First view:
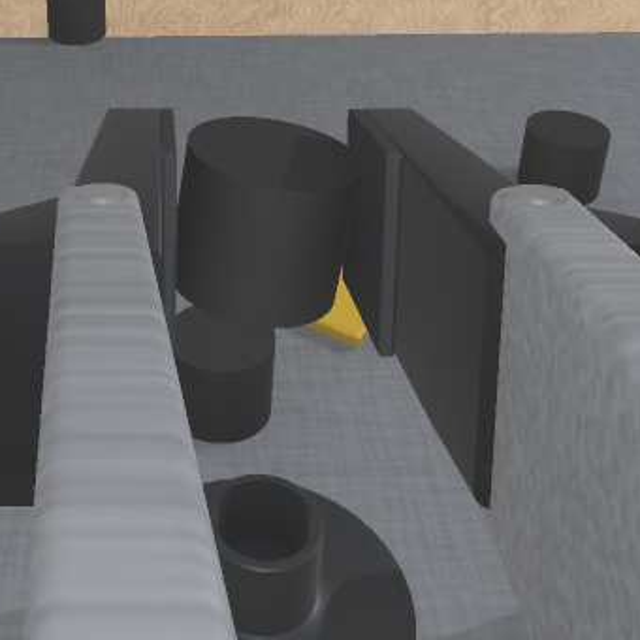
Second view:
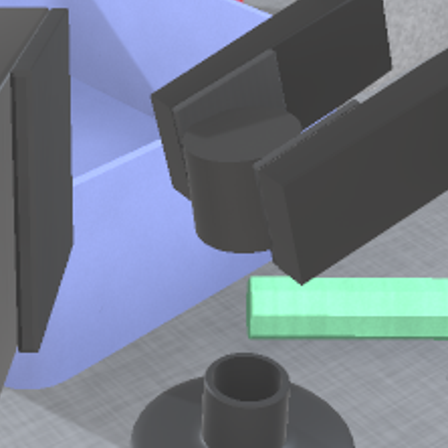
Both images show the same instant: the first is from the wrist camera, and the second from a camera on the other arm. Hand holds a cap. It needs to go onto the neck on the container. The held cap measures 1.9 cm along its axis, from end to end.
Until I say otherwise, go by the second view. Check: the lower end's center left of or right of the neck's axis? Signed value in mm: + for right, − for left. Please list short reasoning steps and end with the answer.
Lower end at (253, 222), neck at (247, 378)
Gap along the axis ≈ 39.2 mm
Pushed straight on, it lands at (242, 393)
Its miss has a component of 3.5 px left
Scale that way ≈ 5.0 px/mm
Offset = 3.5 / 5.0 = 0.7 mm
Answer: -0.7
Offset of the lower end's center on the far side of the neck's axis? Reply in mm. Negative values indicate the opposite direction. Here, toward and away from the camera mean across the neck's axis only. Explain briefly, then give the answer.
The second view: lower end at (253, 222), neck at (247, 378)
The first view: lower end at (250, 281), neck at (263, 518)
Let g be the gap along the axis, d the offset away from the second view's camera, and s the offset to the right in the second view
s ≈ -0.7 mm
In the second view it looks 28.1 mm out along the axis: 0.79 g + 0.61 d = 28.1
In the first view it looks 28.4 mm out along the axis: 0.67 g - 0.4 d - 0.63 s = 28.4
Solving: g = 39.0 mm, d = -4.5 mm
Answer: -4.5
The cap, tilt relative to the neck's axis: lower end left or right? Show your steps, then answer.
Lower end at (253, 222)
10 mm back along its center line: (247, 175)
If it were straight, that would be at (256, 176)
The difference has a component of 8.9 px left
At about 5.37 px/mm, that's 8.9 / 5.37 = 1.7 mm
Its tail end leans asin(1.7 / 10) = 10° that way, so its lower end points right
Answer: right
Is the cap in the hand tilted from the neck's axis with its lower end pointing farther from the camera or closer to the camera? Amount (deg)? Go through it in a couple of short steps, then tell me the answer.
If it were straight, the cap would be seen about 58° from end-on
It's seen about 60° from end-on
Its tail end leans 60 - 58 = 2° farther from the camera, so its lower end points closer to the camera
Answer: 2° closer
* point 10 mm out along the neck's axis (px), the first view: (266, 467)
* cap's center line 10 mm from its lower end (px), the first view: (263, 213)
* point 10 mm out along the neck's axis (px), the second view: (249, 337)
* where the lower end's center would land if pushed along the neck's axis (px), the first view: (239, 499)
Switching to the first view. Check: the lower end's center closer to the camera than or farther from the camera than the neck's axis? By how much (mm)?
3.1 mm farther
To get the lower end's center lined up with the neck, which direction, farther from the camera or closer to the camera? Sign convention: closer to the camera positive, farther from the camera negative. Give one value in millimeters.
3.1
